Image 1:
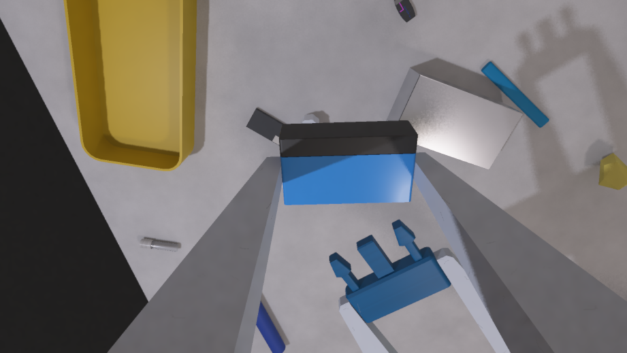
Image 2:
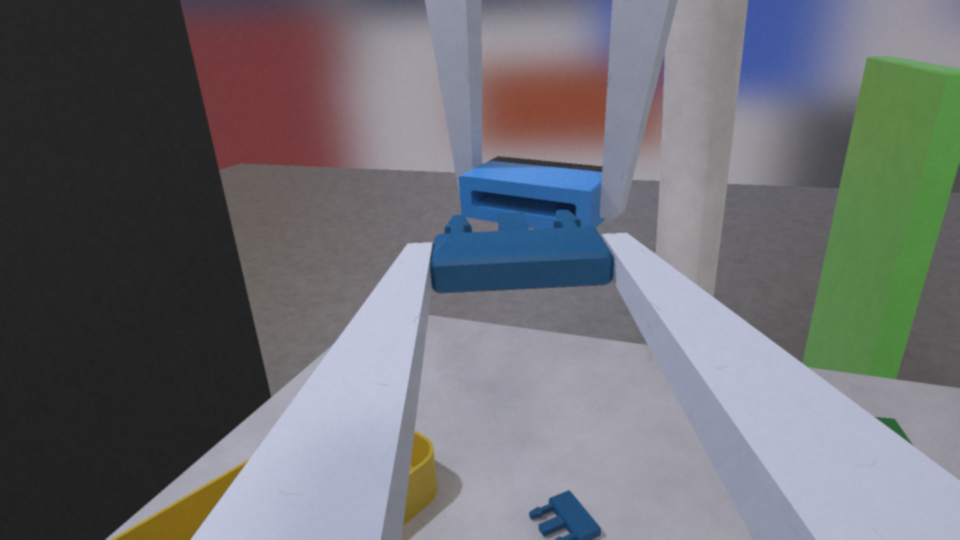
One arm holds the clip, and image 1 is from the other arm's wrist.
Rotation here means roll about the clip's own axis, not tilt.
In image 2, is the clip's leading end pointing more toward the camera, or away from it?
Away
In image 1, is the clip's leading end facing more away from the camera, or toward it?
Toward
